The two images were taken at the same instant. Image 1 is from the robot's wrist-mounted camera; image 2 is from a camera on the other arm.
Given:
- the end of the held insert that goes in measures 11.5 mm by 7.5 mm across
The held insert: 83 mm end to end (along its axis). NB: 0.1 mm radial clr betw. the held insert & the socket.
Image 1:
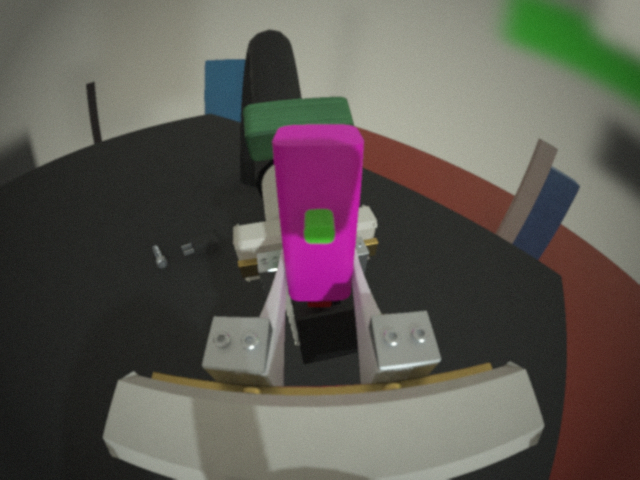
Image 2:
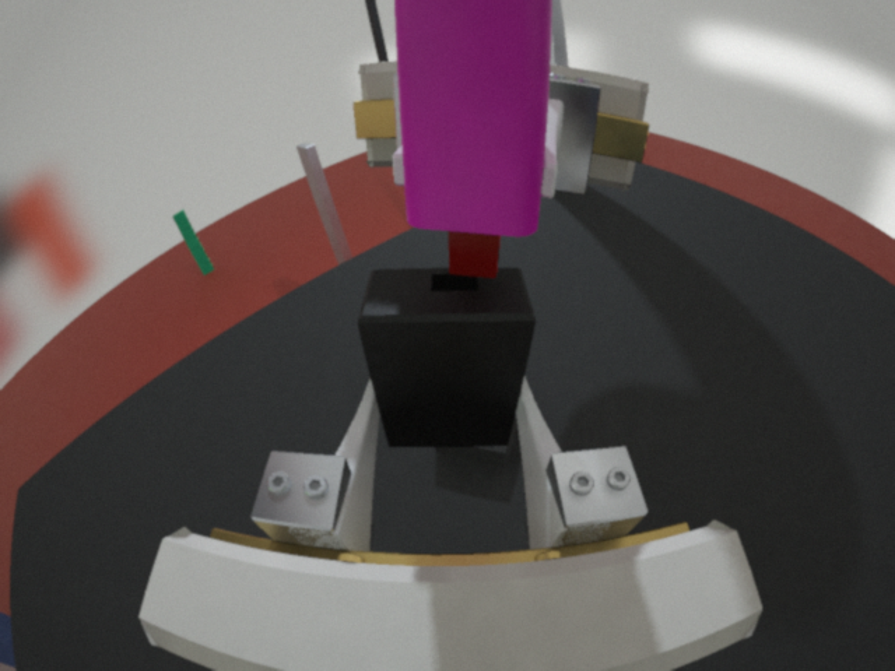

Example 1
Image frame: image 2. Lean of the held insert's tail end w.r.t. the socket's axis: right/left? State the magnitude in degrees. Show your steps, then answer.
Leading end at (474, 268)
50 mm back along its center line: (477, 58)
If it were straight, that would be at (480, 58)
The difference has a component of 3.3 px left
At about 5.21 px/mm, that's 3.3 / 5.21 = 0.6 mm
Its tail end leans asin(0.6 / 50) = 1° that way, so its leading end points right
Final answer: left, 1 degree
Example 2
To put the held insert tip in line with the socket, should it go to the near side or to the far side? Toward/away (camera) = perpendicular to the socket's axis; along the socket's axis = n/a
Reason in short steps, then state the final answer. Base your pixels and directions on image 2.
Image 2: leading end at (474, 268), socket at (454, 281)
Image 1: leading end at (319, 301), socket at (328, 300)
Let g be the gap along the axis, d the offset away from image 2's camera, and s the offset to the right in image 2
s ≈ 4.9 mm
In image 2 it looks 3.5 mm out along the axis: 0.82 g + 0.57 d - 0.02 s = 3.5
In image 1 it looks -0.6 mm out along the axis: 0.6 g - 0.79 d - 0.16 s = -0.6
Solving: g = 3.0 mm, d = 2.0 mm
Final answer: near side
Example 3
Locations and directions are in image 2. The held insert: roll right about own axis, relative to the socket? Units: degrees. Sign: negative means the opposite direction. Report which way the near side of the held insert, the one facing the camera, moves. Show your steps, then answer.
Across its leading end, its midline runs from (453, 266) to (496, 270)
Matched to the socket, that would run from (452, 268) to (496, 267)
So it's rolled about 12° left
Final answer: -12
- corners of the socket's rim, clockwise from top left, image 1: (315, 296), (337, 292), (341, 303), (318, 308)
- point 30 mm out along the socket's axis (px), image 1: (328, 259)
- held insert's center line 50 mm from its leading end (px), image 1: (318, 219)
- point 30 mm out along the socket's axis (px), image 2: (454, 166)
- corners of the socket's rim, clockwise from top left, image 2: (431, 273), (476, 273), (479, 290), (430, 291)
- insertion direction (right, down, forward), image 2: [0.01, 0.73, 0.69]
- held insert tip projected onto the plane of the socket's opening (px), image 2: (474, 277)
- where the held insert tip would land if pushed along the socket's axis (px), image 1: (319, 304)
